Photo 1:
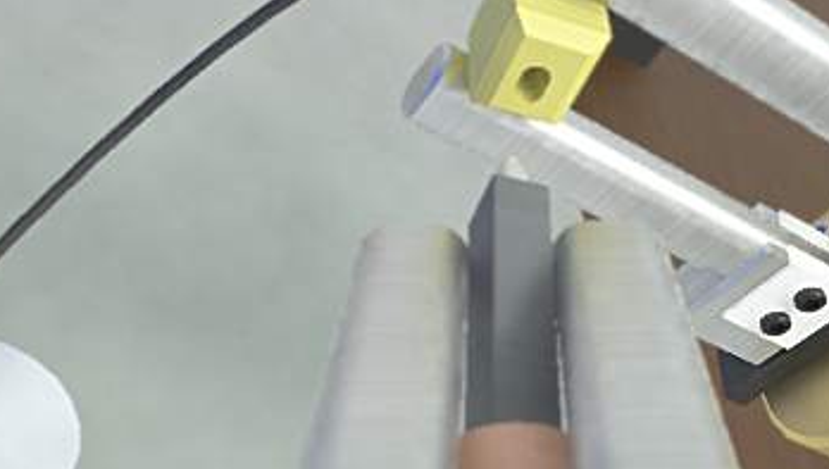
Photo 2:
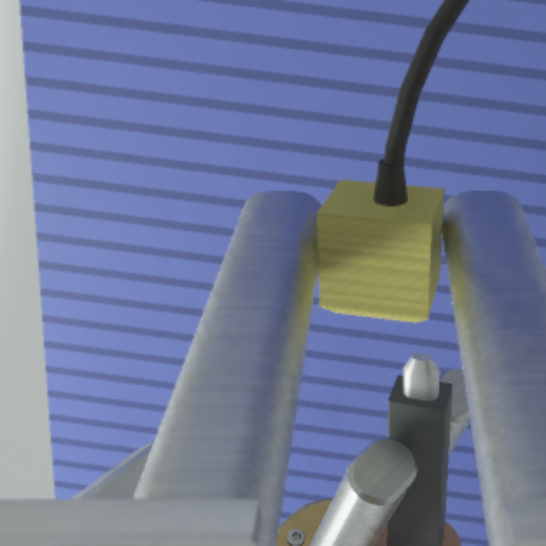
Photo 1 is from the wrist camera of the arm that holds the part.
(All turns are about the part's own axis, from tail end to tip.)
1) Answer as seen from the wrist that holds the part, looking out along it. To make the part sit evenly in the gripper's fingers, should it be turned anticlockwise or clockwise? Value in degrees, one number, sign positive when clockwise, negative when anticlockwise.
-21

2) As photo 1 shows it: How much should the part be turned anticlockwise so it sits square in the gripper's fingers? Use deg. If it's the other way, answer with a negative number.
21

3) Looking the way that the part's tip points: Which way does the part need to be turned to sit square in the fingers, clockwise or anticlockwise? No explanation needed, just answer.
Anticlockwise

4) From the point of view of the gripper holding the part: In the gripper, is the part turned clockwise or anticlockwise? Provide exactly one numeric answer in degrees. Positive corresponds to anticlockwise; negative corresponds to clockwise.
-21
